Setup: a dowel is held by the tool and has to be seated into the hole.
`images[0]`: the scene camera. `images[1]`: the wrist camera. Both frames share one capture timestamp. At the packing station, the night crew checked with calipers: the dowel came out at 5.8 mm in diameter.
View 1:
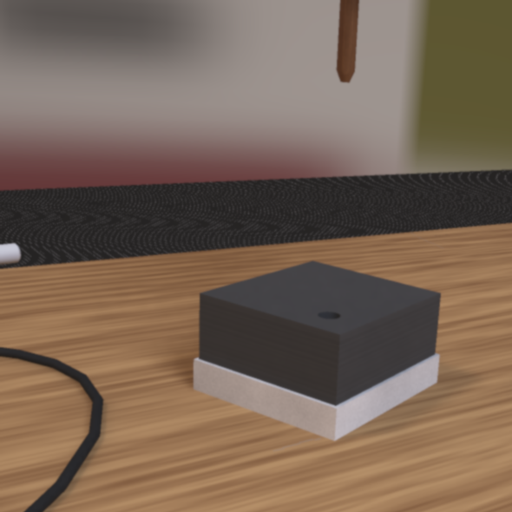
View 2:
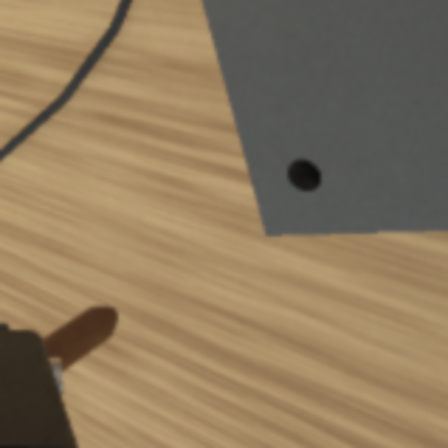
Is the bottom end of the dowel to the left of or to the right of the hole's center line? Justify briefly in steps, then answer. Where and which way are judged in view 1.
Tip at (345,82), hole at (329,315)
Gap along the axis ≈ 77.1 mm
Pushed straight in, it lands at (331,315)
Its miss has a component of 2.5 px to the right
Scale that way ≈ 2.96 px/mm
Offset = 2.5 / 2.96 = 0.8 mm
Final answer: Right
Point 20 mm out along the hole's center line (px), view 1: (332,258)
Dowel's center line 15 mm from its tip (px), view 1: (347,32)
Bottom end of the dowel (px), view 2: (111,314)
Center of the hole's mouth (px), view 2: (304,175)
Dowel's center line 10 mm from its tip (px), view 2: (75,339)
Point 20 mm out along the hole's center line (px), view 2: (264,202)
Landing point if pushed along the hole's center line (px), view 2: (305,179)
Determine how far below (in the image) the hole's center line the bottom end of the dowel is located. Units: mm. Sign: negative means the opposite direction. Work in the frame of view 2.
+0.8
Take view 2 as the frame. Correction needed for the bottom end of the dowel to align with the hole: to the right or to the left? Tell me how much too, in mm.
0.5 mm left
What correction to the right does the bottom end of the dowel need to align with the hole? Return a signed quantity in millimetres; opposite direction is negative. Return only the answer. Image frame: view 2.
-0.5
